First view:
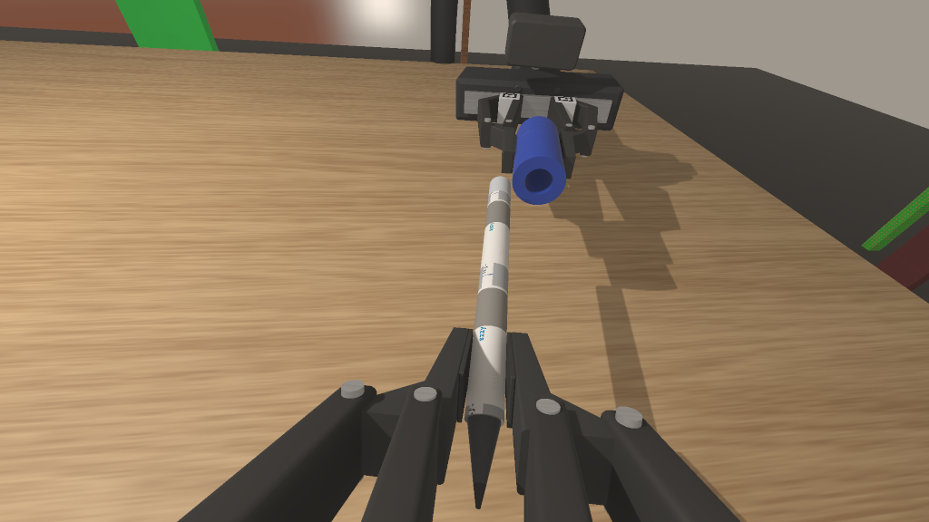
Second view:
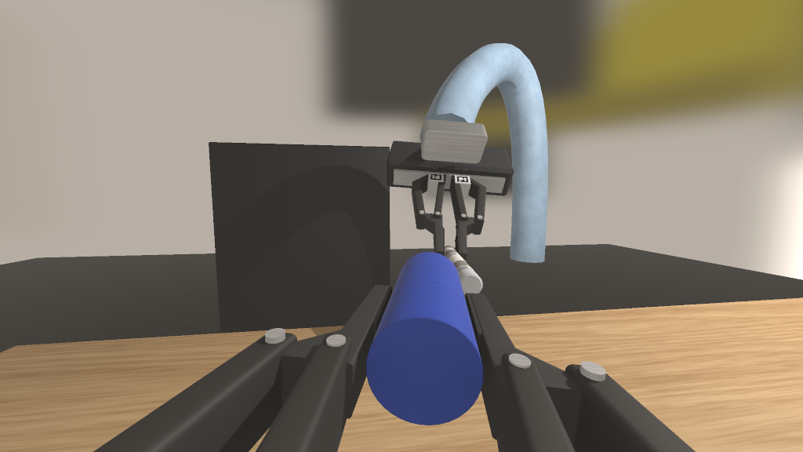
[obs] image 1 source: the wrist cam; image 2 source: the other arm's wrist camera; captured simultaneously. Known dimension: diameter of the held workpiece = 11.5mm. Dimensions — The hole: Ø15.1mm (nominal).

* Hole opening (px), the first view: (538, 181)
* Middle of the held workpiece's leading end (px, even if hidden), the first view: (500, 184)
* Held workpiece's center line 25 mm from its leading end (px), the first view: (498, 212)
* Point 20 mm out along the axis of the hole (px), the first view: (539, 200)
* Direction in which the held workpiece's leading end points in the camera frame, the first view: [0.11, -0.71, 0.69]
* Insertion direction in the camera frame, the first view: [0.15, -0.63, 0.76]
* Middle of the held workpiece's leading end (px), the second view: (471, 285)
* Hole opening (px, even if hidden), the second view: (429, 281)
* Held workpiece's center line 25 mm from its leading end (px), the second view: (463, 274)
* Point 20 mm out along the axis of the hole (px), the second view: (429, 269)
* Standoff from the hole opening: 4 mm
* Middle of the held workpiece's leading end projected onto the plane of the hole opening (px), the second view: (472, 288)
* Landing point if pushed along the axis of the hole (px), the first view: (500, 181)
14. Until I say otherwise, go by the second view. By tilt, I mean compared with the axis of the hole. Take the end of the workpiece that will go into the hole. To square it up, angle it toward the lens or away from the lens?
Away from the lens
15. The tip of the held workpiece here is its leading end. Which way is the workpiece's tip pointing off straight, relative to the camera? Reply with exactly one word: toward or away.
toward
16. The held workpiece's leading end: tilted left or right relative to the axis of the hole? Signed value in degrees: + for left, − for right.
-3.4
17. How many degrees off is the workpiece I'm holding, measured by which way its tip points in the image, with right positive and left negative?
3.4°
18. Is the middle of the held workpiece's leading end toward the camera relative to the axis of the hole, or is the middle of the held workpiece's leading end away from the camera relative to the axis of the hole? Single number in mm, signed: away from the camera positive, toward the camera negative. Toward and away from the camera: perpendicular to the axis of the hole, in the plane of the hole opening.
6
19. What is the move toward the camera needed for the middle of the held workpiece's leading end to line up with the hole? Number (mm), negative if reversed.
6
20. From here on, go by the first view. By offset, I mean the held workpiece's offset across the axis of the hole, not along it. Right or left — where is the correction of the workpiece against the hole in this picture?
Right
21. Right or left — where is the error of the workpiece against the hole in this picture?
Left
